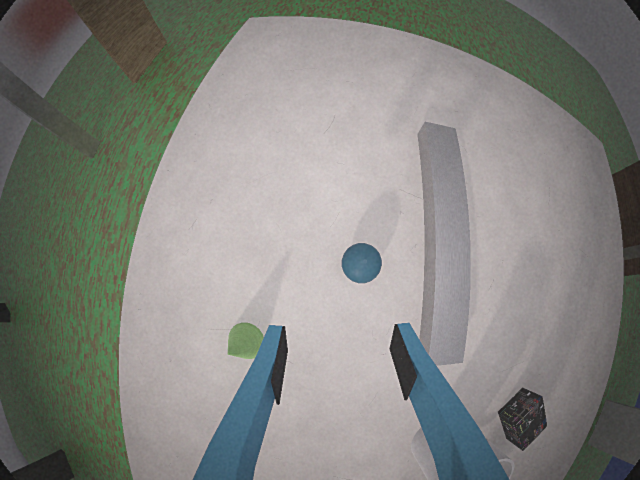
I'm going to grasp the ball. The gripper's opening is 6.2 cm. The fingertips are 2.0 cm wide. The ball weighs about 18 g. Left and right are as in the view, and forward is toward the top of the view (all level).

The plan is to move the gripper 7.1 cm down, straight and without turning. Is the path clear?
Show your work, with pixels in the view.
Path of the gripper's tip: (340, 339) to (334, 320)
Height above the table: 10.6 cm to 3.5 cm
Nothing is in the way.
Answer: Yes
